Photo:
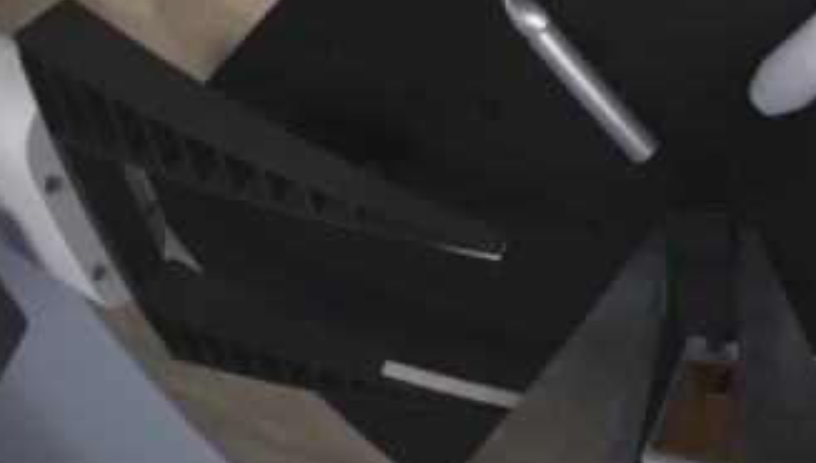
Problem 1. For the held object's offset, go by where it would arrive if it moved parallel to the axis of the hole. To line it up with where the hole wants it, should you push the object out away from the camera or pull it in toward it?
Push out

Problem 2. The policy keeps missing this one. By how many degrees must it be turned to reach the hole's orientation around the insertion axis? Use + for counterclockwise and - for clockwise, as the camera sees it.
-13°

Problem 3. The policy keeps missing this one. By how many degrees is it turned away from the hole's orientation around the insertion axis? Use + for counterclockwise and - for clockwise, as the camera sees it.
13°

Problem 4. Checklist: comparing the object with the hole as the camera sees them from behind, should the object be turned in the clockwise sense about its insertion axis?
Yes

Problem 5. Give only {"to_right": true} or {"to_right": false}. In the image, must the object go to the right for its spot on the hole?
{"to_right": true}

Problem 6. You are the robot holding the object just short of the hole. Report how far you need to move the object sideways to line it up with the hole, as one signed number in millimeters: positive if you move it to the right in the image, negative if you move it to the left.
+1.6 mm

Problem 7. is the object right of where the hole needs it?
no

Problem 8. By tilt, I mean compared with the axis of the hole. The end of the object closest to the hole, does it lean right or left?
It leans right.

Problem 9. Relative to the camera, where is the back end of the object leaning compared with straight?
Away from the camera
